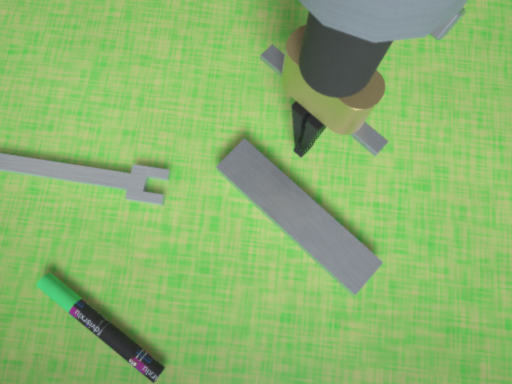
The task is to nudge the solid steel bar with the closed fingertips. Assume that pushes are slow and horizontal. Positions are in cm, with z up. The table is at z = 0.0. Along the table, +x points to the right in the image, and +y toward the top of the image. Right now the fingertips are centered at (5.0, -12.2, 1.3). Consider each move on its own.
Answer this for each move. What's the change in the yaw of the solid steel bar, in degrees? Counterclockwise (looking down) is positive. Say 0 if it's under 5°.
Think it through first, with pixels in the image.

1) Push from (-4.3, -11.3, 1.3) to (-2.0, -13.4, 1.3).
Center of mass: (296, 214)
Path: (210, 139) to (233, 159)
The line of the push goes through the center of mass.
That leaves almost no lever to turn it.
Answer: 0

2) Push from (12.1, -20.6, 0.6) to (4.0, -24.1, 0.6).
Center of mass: (296, 214)
Path: (377, 232) to (295, 269)
Looking along the push, its line passes 4.7 cm left of the center of mass.
Pushing on the left turns it clockwise.
Answer: -38

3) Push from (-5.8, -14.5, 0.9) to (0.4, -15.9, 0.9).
Center of mass: (296, 214)
Path: (195, 170) to (257, 184)
Looking along the push, its line passes 2.0 cm left of the center of mass.
Pushing on the left turns it clockwise.
Answer: -15

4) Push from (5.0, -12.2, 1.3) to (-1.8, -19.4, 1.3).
Center of mass: (296, 214)
Path: (303, 148) to (234, 219)
Looking along the push, its line passes 4.0 cm right of the center of mass.
Pushing on the right turns it counterclockwise.
Answer: 41

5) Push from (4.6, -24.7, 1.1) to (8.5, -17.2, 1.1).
Center of mass: (296, 214)
Path: (302, 275) to (340, 197)
Looking along the push, its line passes 3.0 cm right of the center of mass.
Pushing on the right turns it counterclockwise.
Answer: 41

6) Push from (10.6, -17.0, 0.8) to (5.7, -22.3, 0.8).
Center of mass: (296, 214)
Path: (360, 196) to (312, 249)
Looking along the push, its line passes 3.4 cm left of the center of mass.
Pushing on the left turns it clockwise.
Answer: -26

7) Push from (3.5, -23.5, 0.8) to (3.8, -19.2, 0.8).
Center of mass: (296, 214)
Path: (290, 262) to (292, 218)
Looking along the push, its line passes 0.4 cm left of the center of mass.
That leaves almost no lever to turn it.
Answer: 0

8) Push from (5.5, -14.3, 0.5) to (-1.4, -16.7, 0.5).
Center of mass: (296, 214)
Path: (307, 170) to (240, 193)
Looking along the push, its line passes 3.9 cm right of the center of mass.
Pushing on the right turns it counterclockwise.
Answer: 28
